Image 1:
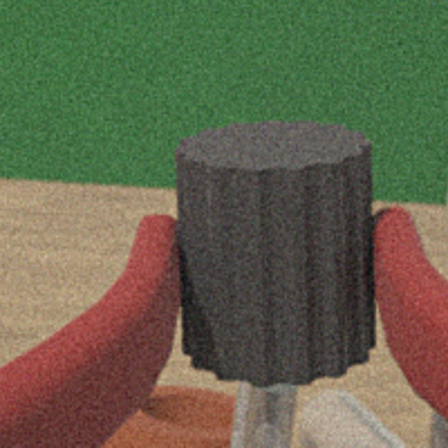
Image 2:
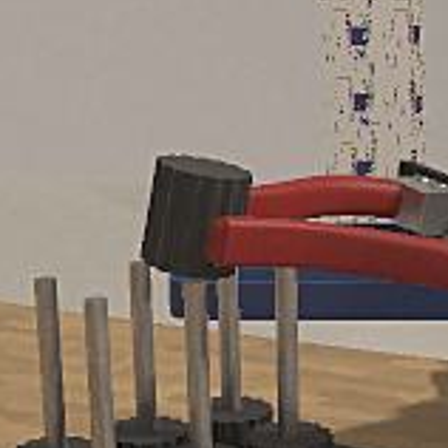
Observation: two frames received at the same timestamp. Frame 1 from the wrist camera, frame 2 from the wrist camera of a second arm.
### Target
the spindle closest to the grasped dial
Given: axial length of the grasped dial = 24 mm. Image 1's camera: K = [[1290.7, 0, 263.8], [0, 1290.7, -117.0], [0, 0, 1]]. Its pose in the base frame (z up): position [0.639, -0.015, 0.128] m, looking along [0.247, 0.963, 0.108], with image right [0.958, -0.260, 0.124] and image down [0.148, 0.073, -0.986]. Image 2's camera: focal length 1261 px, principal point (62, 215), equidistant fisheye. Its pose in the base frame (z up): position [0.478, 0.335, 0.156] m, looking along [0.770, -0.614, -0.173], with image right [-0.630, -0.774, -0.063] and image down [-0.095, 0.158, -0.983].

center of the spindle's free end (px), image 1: (274, 386)
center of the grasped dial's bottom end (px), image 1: (279, 344)
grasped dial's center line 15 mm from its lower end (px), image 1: (275, 217)
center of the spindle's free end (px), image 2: (194, 281)
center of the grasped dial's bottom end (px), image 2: (187, 264)
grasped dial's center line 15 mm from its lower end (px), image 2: (198, 203)
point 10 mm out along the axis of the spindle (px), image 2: (192, 239)
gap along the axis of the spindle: 4.2 mm
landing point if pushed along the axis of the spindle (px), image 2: (188, 282)
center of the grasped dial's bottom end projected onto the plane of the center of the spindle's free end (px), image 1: (274, 382)

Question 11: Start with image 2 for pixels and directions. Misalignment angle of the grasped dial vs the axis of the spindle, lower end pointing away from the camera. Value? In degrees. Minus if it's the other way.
3

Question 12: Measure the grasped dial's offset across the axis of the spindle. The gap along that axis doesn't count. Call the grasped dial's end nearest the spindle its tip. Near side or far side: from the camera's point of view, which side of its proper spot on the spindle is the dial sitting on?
Near side

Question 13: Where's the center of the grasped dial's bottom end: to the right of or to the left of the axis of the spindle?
left

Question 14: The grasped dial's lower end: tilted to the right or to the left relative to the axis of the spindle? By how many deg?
12° left

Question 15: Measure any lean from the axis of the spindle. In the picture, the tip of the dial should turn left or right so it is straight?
right

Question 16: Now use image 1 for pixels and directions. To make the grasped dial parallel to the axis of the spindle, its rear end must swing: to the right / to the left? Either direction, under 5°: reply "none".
right

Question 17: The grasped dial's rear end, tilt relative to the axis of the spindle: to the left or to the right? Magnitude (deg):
8° left
